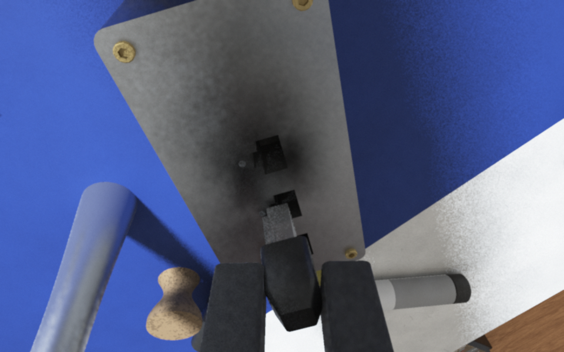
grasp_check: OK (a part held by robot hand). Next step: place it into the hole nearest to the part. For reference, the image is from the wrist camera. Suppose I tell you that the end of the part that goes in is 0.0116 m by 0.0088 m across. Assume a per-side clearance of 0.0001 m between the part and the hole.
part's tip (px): x=280, y=217
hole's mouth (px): x=287, y=206
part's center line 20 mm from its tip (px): x=290, y=269
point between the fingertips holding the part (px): x=292, y=282
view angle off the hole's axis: 43.7 degrees
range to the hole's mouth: 11.4 cm
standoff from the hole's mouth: 1 mm
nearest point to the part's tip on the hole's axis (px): x=288, y=209
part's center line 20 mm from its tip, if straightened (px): x=290, y=269
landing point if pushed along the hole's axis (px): x=280, y=214

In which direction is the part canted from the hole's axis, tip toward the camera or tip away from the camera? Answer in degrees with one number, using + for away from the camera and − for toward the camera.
-0.4

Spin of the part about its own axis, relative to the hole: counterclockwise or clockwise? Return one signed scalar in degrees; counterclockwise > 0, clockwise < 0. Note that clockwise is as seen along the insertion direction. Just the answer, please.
-0.5

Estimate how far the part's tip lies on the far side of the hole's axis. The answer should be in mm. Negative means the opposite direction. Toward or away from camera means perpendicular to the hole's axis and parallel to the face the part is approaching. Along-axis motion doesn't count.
3

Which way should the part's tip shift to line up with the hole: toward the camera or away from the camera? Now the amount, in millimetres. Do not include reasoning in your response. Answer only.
toward, 3 mm

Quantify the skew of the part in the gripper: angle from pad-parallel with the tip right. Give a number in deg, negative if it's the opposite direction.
-6.9
